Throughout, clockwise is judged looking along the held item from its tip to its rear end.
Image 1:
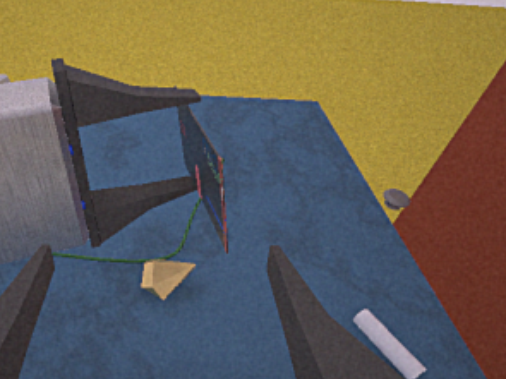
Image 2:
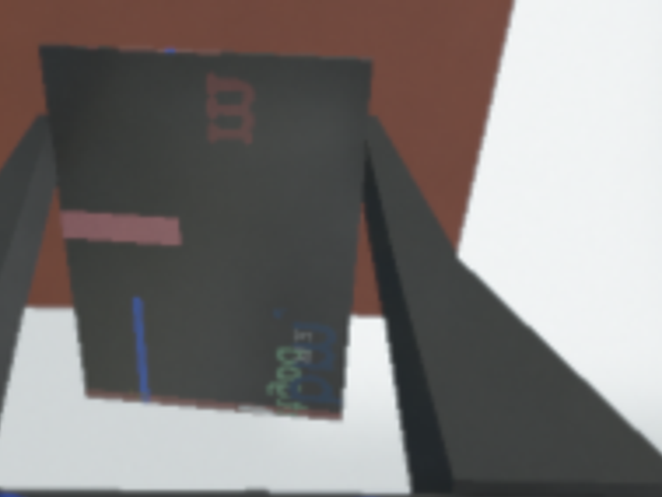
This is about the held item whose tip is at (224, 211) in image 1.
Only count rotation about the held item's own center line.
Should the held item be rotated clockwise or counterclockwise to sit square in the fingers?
Clockwise
